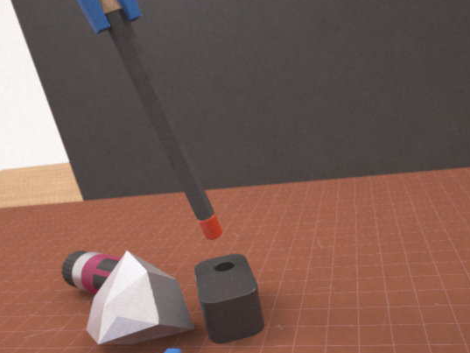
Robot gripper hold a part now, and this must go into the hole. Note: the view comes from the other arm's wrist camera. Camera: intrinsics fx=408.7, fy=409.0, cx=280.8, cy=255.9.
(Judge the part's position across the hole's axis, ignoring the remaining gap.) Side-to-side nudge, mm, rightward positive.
1.5 mm
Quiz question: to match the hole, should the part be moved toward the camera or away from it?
Toward it
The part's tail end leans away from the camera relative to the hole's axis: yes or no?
no
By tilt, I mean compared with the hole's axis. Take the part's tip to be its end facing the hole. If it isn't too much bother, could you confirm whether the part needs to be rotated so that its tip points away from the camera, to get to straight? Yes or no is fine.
No
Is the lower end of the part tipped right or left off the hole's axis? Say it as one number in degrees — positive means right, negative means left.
11
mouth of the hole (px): [224, 266]
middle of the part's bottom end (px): [214, 235]
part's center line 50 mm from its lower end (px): [178, 157]
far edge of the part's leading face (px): [214, 232]
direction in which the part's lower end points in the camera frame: [0.30, 0.81, 0.50]
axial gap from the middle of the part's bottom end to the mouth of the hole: 16.5 mm
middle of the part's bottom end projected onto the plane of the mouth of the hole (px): [220, 260]
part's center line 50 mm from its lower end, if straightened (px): [196, 151]
